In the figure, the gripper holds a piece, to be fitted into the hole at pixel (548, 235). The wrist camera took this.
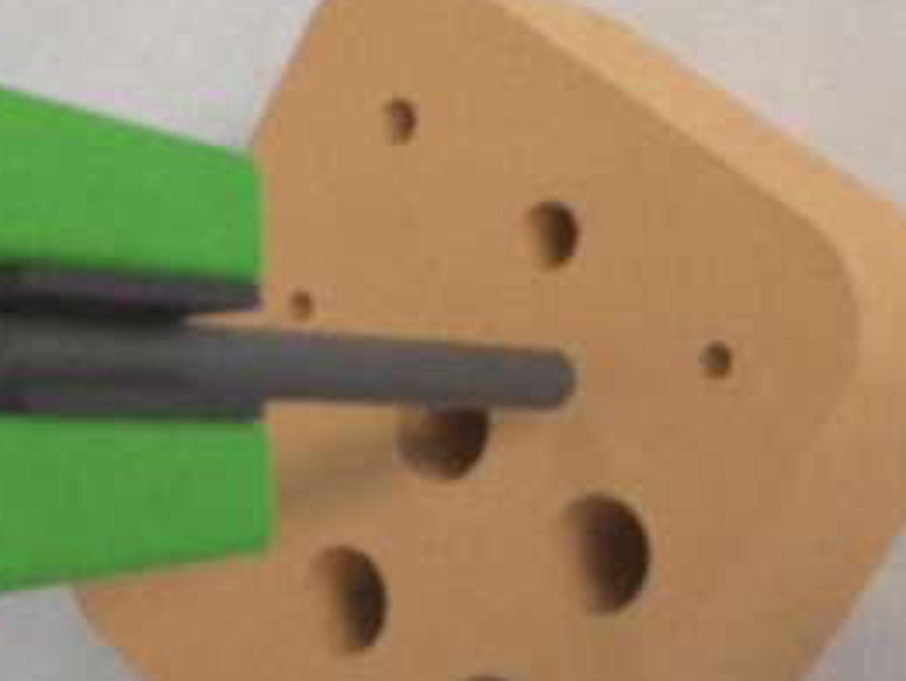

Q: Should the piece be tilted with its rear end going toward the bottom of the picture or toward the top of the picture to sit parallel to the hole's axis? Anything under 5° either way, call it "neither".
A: neither
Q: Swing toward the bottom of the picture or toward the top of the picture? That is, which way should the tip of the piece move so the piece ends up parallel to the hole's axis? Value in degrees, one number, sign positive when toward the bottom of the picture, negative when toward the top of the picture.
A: 0
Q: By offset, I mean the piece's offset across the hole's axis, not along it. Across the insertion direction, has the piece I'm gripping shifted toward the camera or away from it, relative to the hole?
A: It has shifted toward the camera.
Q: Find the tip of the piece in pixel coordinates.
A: [549, 379]
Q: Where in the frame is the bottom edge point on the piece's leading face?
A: [545, 411]
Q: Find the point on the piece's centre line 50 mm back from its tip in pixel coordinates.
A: [166, 358]
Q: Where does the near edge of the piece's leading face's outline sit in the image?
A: [576, 383]
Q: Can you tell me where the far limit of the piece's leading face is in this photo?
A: [523, 376]
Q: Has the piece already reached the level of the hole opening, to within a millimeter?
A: No
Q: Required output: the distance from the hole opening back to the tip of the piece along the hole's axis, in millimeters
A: 2.8 mm
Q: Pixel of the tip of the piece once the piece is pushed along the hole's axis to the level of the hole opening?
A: [566, 380]
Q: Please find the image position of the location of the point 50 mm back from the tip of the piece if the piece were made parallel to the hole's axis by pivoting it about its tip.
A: [166, 358]
